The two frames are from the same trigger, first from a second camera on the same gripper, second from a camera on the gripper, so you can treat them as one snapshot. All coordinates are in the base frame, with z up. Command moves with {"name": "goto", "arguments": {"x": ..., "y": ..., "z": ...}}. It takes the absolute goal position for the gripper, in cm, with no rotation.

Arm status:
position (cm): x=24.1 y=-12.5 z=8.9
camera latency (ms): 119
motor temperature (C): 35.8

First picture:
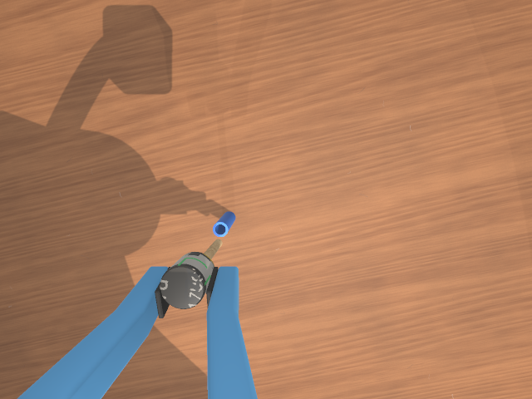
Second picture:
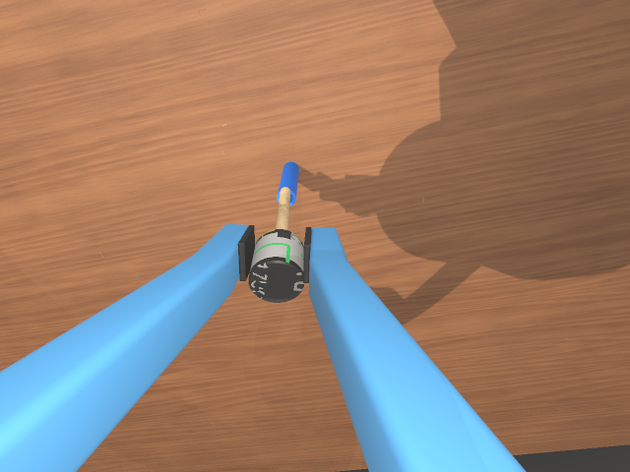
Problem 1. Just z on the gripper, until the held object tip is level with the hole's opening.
{"name": "goto", "arguments": {"x": 24.1, "y": -12.5, "z": 8.2}}
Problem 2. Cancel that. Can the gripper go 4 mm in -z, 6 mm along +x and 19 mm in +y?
{"name": "goto", "arguments": {"x": 24.7, "y": -10.6, "z": 8.5}}
